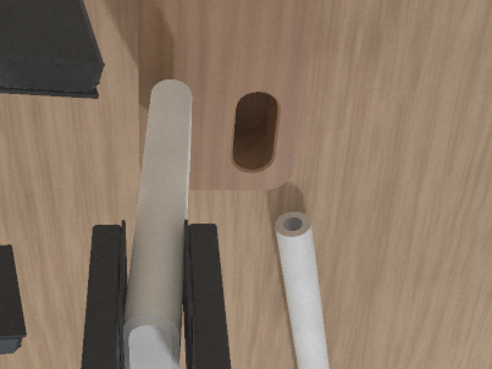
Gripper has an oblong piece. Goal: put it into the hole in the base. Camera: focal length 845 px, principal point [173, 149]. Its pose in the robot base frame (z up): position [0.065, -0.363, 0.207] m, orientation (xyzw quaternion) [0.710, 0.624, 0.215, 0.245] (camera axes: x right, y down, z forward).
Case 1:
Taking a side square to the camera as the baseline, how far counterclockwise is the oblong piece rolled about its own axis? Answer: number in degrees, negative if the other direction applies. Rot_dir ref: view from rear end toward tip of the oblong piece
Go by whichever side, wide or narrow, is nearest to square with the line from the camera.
4
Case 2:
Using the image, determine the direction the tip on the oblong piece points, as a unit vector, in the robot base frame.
[0.01, 0.05, -1.00]
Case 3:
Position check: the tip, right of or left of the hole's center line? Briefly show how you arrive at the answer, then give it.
Tip at [171, 118], hole at [254, 133]
Gap along the axis ≈ 6.3 mm
Pushed straight in, it lands at [171, 102]
Its miss has a component of 81.2 px left
Scale that way ≈ 4.13 px/mm
Offset = 81.2 / 4.13 = 19.7 mm
Final answer: left
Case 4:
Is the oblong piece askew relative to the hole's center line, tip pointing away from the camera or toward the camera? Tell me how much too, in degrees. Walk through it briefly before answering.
If it were straight, the oblong piece would be seen about 36° from end-on
It's seen about 36° from end-on
Its rear end leans 36 - 36 = 0°
Final answer: 0 deg
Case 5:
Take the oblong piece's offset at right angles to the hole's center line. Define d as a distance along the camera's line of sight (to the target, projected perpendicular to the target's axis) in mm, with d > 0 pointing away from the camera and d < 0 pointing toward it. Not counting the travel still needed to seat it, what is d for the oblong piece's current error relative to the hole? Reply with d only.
-10.9
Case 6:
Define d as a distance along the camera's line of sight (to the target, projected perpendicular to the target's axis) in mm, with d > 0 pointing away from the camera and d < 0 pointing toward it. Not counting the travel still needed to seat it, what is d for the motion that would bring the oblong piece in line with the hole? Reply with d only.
10.9
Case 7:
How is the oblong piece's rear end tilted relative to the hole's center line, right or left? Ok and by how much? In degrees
3 deg left
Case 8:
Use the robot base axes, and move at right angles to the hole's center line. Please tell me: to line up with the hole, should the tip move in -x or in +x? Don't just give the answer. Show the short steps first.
Move right ≈ 19.7 mm, along [0.05, 1.00, 0.00]
Move away from the camera ≈ 10.9 mm, along [1.00, -0.05, 0.00]
x: 19.7 × 0.05 + 10.9 × 1.0 = 11.9 mm
Final answer: +x
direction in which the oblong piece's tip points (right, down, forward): [0.05, -0.61, 0.79]
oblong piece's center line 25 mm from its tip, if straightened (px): [171, 188]
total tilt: 3 deg
